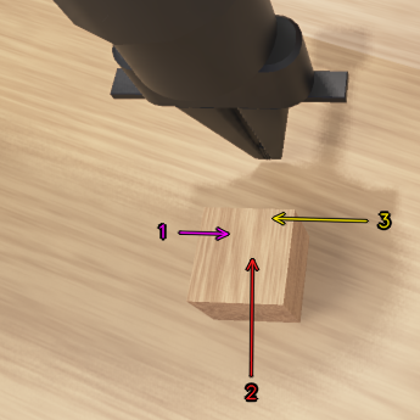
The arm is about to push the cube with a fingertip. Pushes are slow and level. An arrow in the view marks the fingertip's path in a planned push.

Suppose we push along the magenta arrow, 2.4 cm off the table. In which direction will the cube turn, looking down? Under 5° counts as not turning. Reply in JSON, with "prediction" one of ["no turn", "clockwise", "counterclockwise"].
{"prediction": "clockwise"}
